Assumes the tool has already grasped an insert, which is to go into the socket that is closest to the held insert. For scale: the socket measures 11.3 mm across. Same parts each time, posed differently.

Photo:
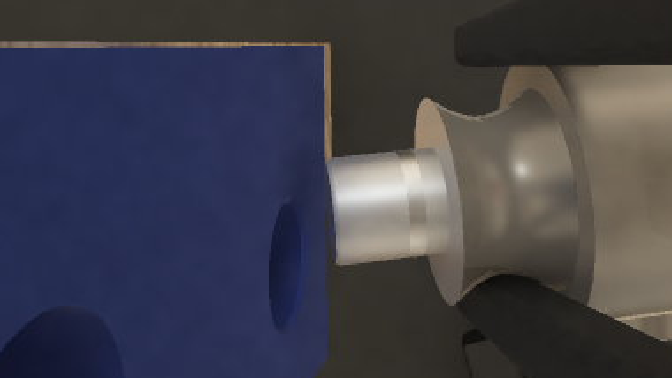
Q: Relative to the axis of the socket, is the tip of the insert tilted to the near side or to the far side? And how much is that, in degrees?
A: Near side, 18 degrees
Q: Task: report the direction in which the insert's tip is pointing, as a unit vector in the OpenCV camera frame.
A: [-0.99, 0.09, -0.12]
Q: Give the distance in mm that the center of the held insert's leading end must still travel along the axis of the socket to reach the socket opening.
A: 3.2 mm

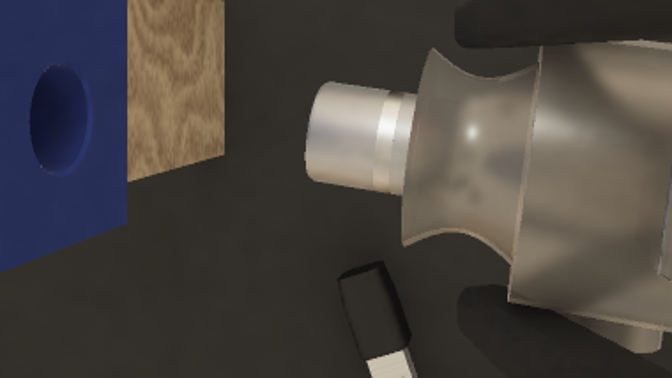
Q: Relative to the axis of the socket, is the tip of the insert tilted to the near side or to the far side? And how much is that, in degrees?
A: Near side, 1 degree
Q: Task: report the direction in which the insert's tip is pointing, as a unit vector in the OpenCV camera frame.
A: [-0.97, -0.13, 0.20]
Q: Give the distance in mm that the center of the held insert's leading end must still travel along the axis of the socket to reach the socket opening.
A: 26.9 mm

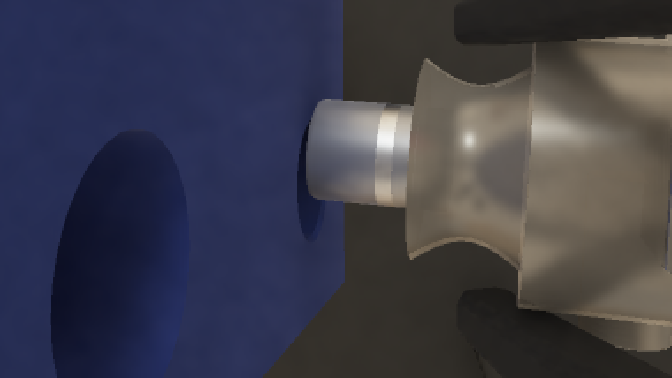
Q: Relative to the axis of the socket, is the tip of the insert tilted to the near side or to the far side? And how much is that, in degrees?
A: Near side, 1 degree
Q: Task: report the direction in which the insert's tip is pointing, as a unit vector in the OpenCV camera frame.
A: [-0.98, -0.06, 0.19]
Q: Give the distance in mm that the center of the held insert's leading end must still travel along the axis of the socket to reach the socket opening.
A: 0.5 mm

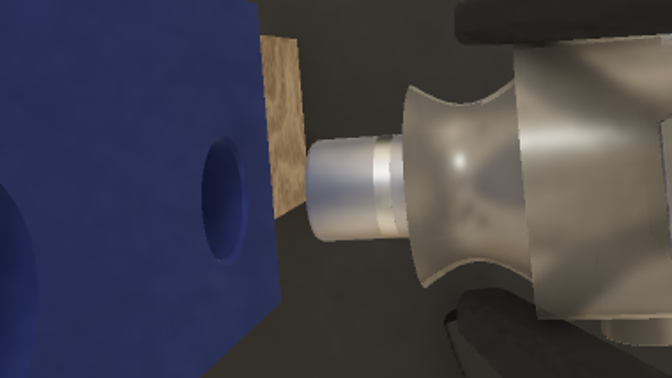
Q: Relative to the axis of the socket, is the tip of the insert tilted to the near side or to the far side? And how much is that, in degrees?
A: 0 degrees
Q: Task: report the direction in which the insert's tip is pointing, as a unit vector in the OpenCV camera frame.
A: [-0.97, 0.09, 0.20]
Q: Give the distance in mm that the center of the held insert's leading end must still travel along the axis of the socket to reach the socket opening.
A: 7.6 mm
